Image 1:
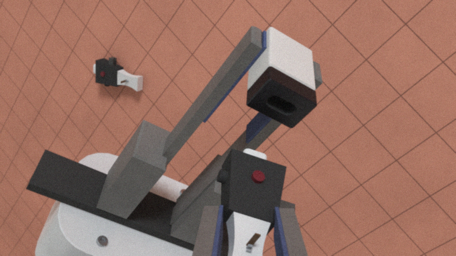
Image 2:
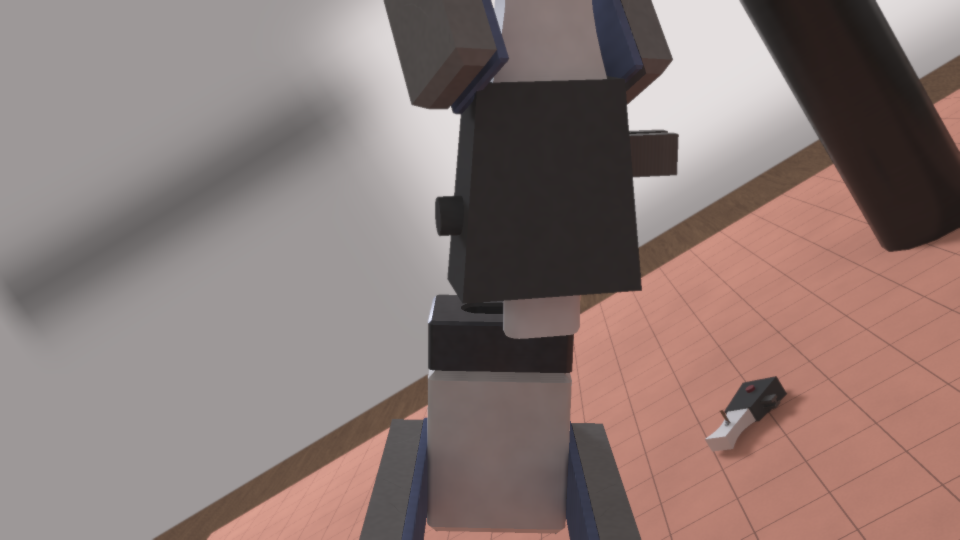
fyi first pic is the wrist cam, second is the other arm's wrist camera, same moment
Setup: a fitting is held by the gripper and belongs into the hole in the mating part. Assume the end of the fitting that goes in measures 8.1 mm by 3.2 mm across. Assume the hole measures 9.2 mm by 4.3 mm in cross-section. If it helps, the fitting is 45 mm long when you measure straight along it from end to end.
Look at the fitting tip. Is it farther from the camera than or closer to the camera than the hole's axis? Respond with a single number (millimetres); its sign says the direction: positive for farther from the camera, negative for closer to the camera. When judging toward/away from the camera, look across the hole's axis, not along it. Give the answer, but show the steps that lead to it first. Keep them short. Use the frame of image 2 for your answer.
Image 2: tip at (541, 332), hole at (500, 308)
Image 1: tip at (255, 153), hole at (281, 105)
Let g be the gap along the axis, d the offset away from image 2's camera, and s the offset to the right in image 2
s ≈ 4.8 mm
In image 2 it looks -2.4 mm out along the axis: 0.96 g + 0.28 d - 0.01 s = -2.4
In image 1 it looks 15.4 mm out along the axis: 0.67 g - 0.57 d + 0.47 s = 15.4
Solving: g = 3.2 mm, d = -19.3 mm
Answer: -19.3
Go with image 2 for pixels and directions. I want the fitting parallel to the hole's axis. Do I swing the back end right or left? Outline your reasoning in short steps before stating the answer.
Tip at (541, 332)
30 mm back along its center line: (542, 36)
If it were straight, that would be at (552, 36)
The difference has a component of 10.1 px left
At about 10.39 px/mm, that's 10.1 / 10.39 = 1.0 mm
Its back end leans asin(1.0 / 30) = 2° that way, so its tip points right
Answer: right
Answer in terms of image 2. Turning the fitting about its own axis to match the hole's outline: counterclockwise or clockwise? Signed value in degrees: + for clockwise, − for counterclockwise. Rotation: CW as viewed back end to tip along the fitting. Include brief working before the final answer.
Across its tip, its midline runs from (506, 335) to (576, 329)
Matched to the hole, that would run from (505, 332) to (578, 331)
So it's rolled about 12° counterclockwise
Answer: 12
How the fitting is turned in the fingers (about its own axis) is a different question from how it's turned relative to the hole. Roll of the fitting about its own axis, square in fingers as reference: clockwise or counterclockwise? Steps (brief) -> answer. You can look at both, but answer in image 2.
Across its tip, its midline runs from (506, 335) to (576, 329)
Square in the fingers, that would run from (511, 338) to (571, 325)
So it's rolled about 20° clockwise
Answer: clockwise
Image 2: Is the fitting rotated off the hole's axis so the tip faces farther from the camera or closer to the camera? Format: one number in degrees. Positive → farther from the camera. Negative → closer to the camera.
1
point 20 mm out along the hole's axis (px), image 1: (281, 156)
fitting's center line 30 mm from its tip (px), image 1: (247, 235)
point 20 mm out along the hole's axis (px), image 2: (504, 148)
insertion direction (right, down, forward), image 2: [-0.02, 0.97, 0.24]
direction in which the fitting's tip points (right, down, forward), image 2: [0.02, 0.97, 0.26]
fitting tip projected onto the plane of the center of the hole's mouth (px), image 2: (540, 360)
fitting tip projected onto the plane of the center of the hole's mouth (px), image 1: (255, 146)
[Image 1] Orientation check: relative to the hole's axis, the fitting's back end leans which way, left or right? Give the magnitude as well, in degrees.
left, 2°
